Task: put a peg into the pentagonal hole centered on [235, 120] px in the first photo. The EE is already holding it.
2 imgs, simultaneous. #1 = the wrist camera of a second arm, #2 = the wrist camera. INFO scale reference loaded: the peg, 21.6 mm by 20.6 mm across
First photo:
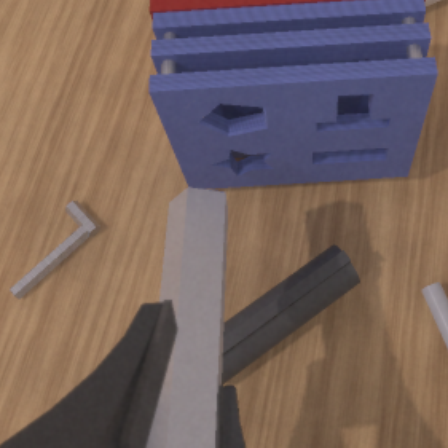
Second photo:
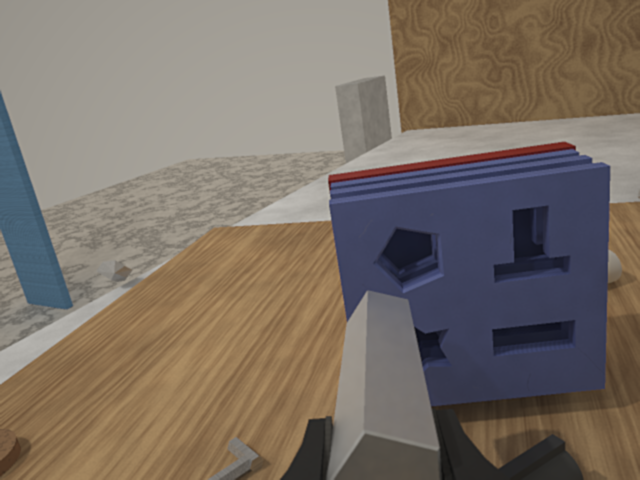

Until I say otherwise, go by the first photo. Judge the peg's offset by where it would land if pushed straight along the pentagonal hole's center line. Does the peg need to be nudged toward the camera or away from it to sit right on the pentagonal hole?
Toward it
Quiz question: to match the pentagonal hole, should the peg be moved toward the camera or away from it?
Toward it
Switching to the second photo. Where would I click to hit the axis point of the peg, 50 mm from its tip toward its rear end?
(384, 393)
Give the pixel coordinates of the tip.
(381, 320)
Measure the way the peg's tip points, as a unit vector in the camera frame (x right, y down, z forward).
[0.09, -0.20, 0.97]
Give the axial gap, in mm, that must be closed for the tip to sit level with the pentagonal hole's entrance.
26.4 mm
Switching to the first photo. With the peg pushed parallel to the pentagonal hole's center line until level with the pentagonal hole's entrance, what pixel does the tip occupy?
(201, 134)
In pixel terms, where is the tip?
(201, 201)
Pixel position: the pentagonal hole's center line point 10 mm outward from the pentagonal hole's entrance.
(236, 145)
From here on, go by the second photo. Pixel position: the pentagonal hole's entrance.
(411, 259)
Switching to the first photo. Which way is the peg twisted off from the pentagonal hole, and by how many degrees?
Clockwise, 2°
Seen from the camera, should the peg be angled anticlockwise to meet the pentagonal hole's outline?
Yes
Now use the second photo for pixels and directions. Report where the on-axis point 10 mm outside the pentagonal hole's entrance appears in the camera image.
(414, 269)
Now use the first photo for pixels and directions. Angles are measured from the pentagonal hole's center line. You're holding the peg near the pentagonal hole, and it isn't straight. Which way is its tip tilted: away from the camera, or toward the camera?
away
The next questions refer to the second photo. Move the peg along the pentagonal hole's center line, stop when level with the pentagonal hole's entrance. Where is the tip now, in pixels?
(376, 287)
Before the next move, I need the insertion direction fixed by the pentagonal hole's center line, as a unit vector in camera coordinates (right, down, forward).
[0.04, -0.34, 0.94]
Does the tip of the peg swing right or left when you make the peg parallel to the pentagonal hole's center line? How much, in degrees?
left, 1 degree
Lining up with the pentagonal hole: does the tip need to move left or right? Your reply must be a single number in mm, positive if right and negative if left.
14.5
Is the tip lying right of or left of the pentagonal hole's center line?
left
